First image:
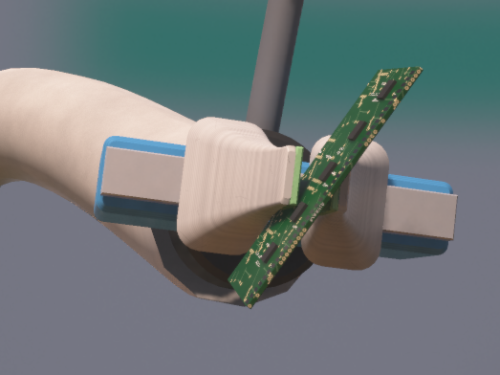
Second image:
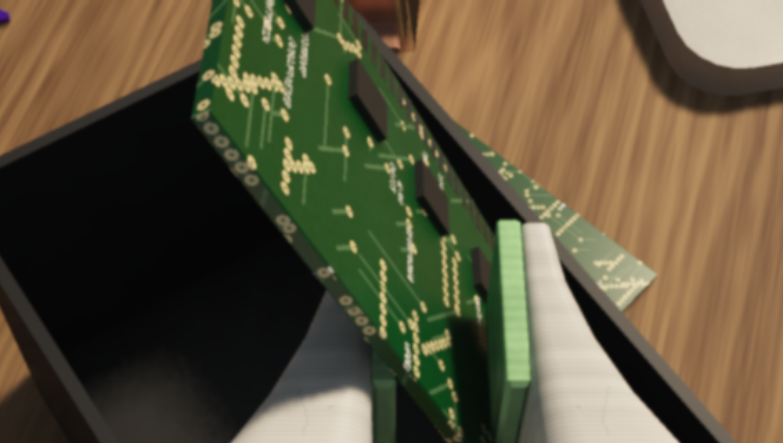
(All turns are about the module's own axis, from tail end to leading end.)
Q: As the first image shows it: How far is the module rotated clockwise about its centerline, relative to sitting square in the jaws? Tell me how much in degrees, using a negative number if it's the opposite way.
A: +27.7

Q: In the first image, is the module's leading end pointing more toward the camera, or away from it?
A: Toward
